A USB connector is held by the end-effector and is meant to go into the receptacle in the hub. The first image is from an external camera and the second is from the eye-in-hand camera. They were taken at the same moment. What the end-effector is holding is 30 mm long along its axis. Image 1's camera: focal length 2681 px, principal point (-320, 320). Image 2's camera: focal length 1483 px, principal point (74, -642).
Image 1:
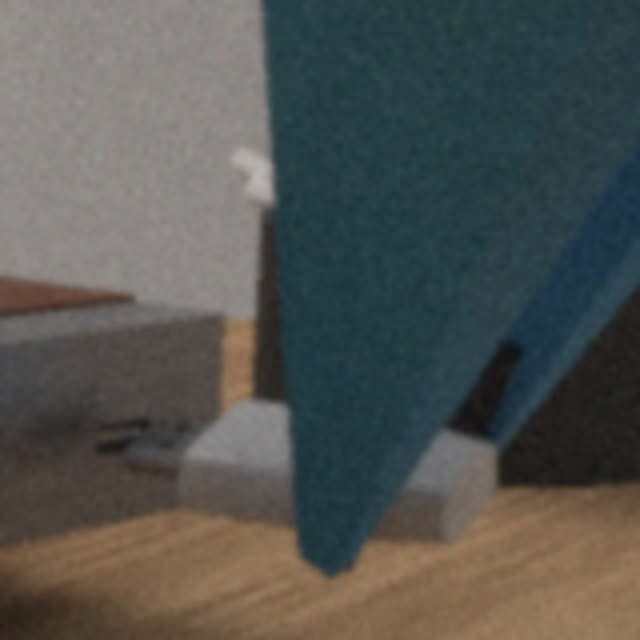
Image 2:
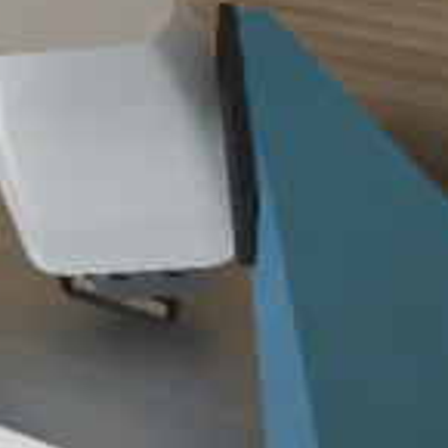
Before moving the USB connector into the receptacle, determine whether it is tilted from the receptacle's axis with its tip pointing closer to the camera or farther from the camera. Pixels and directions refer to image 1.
Closer
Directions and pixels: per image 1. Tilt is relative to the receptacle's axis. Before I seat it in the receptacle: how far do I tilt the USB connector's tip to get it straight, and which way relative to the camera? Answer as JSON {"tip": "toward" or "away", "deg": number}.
{"tip": "away", "deg": 12}
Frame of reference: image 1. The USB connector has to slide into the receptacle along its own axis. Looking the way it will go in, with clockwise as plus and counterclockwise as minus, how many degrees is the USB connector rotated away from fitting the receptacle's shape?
-16°
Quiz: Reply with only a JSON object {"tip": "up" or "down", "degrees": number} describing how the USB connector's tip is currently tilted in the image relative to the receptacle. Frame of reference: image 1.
{"tip": "down", "degrees": 2}
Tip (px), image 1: (141, 444)
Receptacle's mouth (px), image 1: (123, 436)
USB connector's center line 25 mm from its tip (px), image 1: (414, 485)
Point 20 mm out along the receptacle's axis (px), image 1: (310, 471)
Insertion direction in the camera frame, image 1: [-0.68, -0.12, 0.73]
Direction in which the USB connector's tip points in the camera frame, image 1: [-0.81, -0.11, 0.57]
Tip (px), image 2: (156, 279)
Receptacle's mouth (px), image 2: (119, 290)
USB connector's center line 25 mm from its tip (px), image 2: (83, 58)
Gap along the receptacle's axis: 4.0 mm
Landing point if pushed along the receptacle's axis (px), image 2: (154, 305)
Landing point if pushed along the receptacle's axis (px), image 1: (106, 437)
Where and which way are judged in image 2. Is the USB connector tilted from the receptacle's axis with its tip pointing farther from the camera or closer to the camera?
Closer
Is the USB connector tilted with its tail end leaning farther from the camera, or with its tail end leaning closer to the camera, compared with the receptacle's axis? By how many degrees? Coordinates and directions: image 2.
Farther, 3°
